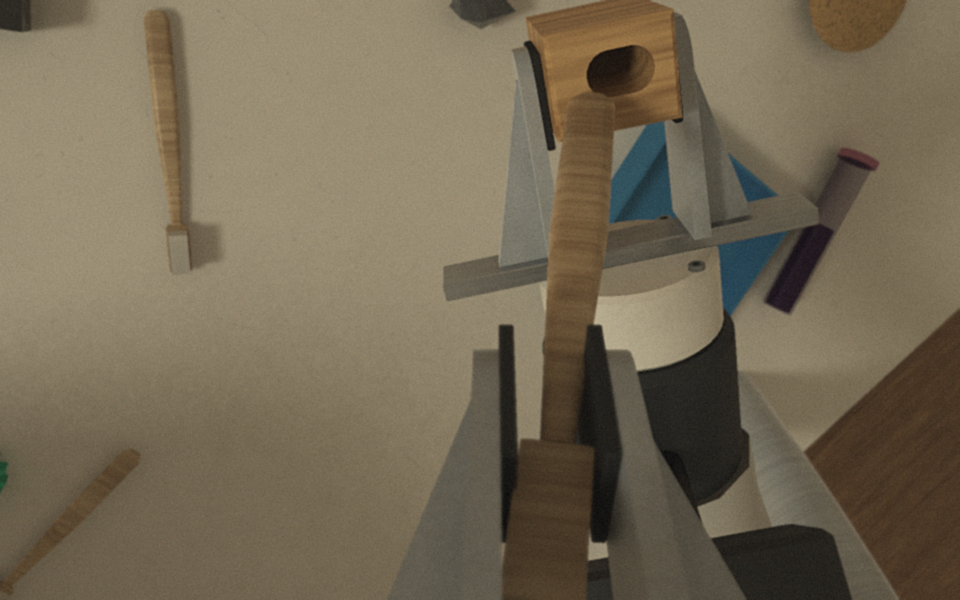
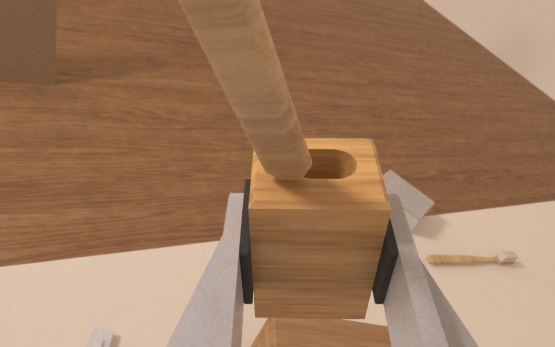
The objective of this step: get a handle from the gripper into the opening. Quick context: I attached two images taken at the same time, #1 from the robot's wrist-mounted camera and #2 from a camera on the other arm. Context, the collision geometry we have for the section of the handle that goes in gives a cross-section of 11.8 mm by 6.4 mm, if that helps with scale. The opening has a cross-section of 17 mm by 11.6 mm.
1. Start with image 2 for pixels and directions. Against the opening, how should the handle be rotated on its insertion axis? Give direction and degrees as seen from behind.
Anticlockwise 12°
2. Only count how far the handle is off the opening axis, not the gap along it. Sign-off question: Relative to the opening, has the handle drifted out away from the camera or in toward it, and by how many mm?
In toward the camera, 5.6 mm
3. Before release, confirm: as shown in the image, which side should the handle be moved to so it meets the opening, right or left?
Right
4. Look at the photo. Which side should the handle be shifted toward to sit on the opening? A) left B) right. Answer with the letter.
B
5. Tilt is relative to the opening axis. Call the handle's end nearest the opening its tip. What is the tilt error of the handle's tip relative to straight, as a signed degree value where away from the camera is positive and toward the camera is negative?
+17°
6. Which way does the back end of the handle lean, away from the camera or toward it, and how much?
Toward the camera, 17 degrees.
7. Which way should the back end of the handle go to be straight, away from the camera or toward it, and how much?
Away from the camera, 17 degrees.
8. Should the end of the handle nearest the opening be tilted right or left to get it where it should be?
left
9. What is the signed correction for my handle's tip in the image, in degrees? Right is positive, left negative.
-13°
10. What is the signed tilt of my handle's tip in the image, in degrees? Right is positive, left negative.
13°
